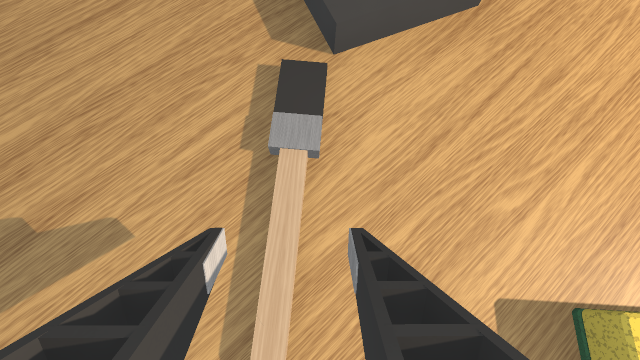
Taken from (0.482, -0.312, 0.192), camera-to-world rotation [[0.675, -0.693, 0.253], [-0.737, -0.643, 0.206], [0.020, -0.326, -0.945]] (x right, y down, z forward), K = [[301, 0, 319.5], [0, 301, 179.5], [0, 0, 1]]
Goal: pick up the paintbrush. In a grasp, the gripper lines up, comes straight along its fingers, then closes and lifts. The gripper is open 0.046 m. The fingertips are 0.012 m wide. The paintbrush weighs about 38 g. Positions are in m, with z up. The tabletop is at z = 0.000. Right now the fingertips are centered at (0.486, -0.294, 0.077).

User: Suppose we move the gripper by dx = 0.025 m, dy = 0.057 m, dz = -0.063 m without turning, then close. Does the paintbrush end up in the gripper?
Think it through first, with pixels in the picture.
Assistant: Open fingertips: (222, 163) and (295, 163)
Their height above the table: 0.014 m
Way in: a finger hits the paintbrush at (296, 173).
Answer: No

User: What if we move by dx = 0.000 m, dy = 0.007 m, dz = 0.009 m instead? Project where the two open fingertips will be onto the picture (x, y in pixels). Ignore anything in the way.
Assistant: (205, 224) and (335, 224)

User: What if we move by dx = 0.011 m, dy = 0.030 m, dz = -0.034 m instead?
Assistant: (220, 194) and (311, 195)
